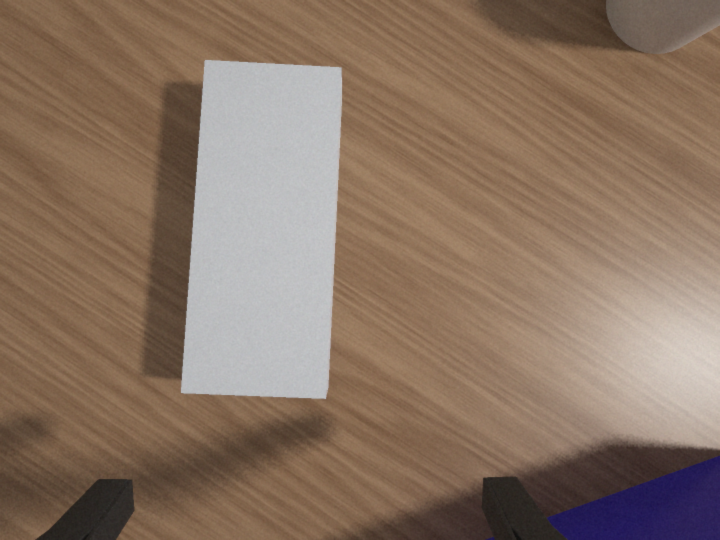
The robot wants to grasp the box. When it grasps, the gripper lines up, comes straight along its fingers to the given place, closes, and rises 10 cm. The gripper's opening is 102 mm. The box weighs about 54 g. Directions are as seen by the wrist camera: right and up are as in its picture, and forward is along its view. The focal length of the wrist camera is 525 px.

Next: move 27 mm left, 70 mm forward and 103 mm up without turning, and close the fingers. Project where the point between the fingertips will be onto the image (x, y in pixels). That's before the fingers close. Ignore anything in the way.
(261, 181)

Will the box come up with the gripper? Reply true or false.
true

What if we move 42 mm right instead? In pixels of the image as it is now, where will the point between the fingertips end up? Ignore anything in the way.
(451, 493)
